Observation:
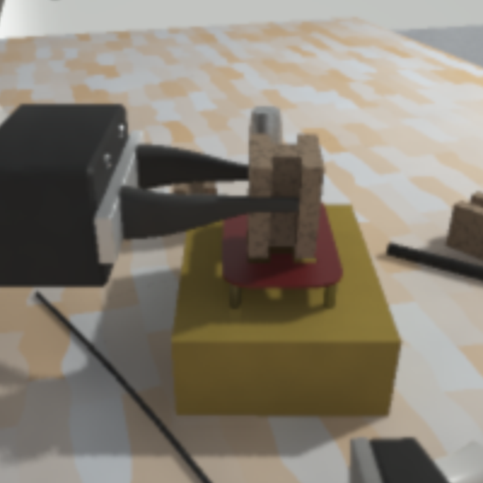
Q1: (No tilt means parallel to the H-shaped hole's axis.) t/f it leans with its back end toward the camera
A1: true
